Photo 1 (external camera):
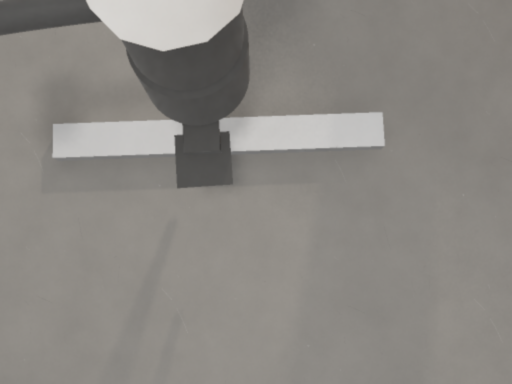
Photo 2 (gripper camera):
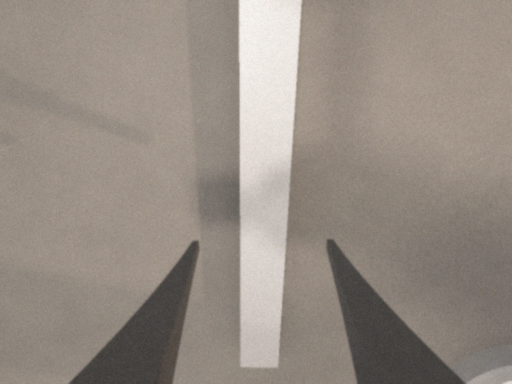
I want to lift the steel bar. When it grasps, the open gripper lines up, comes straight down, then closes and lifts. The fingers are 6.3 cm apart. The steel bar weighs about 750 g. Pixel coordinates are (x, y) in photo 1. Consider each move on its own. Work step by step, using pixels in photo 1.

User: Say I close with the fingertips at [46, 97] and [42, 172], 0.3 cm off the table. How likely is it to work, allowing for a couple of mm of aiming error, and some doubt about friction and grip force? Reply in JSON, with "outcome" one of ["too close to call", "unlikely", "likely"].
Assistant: Way in: clear.
Between the pads: nothing. They close 0.7 cm to the side of it.
Answer: {"outcome": "unlikely"}

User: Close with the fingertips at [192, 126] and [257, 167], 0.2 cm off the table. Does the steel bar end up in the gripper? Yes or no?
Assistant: Way in: a finger hits the steel bar at [189, 125].
Answer: No

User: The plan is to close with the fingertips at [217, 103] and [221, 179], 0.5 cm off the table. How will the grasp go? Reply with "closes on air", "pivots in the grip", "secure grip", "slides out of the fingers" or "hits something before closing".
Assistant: Way in: clear.
The fingers overlap it by 0.9 cm from their tips.
Width at the pads: 2.7 cm
Once gripped, the pads press on it head-on.
Weight: about 750 g
Center of mass: [218, 136], 0.1 cm horizontally from the middle of where it's gripped
The pads can hold that.
Answer: secure grip

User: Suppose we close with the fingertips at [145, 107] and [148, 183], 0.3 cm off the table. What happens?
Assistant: Way in: clear.
The fingers overlap it by 1.0 cm from their tips.
Width at the pads: 2.7 cm
Once gripped, the pads press on it head-on.
Weight: about 750 g
Center of mass: [218, 136], 5.9 cm horizontally from the middle of where it's gripped
That's more twist than the pads can resist.
Answer: It swings in the fingers, since they grip too far from its center of mass.

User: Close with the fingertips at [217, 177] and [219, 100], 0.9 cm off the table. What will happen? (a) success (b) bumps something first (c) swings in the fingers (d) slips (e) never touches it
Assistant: Way in: clear.
The fingers overlap it by 0.4 cm from their tips.
Width at the pads: 2.7 cm
Once gripped, the pads press on it head-on.
Weight: about 750 g
Center of mass: [218, 136], 0.1 cm horizontally from the middle of where it's gripped
The pads can hold that.
Answer: a
